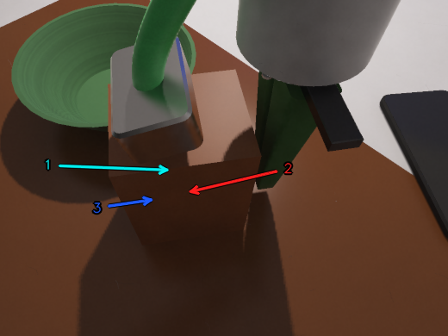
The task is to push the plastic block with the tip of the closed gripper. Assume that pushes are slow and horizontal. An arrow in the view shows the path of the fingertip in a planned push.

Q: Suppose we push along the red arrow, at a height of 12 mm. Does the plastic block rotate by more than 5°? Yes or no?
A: No

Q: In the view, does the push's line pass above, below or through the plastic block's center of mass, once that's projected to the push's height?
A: Through it

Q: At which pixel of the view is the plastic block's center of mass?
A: (184, 165)

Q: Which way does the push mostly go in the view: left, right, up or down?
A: left
